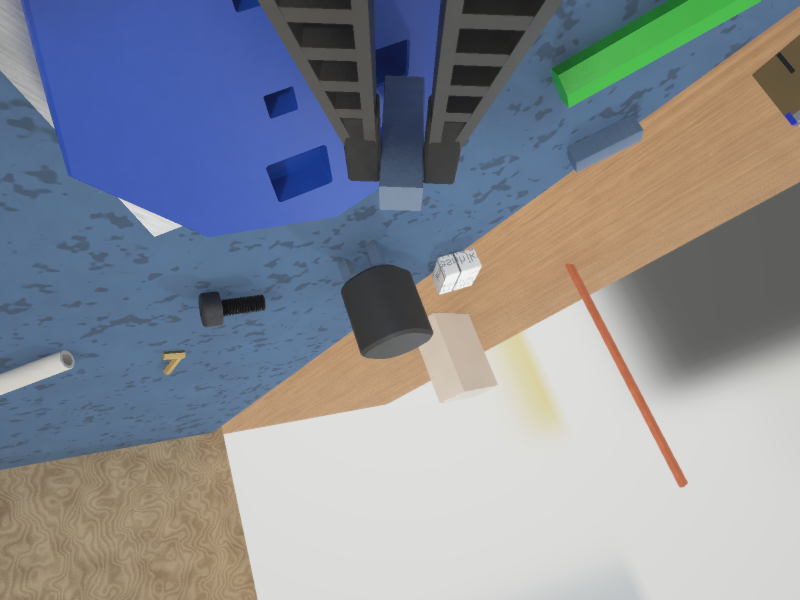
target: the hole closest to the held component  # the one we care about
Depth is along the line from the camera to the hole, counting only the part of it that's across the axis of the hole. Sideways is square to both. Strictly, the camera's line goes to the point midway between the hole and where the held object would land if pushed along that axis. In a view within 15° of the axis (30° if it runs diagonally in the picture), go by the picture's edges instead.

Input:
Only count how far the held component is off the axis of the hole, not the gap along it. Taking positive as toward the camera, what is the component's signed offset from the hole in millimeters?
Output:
-7.8 mm
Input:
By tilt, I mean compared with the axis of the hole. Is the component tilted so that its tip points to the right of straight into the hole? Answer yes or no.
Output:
yes
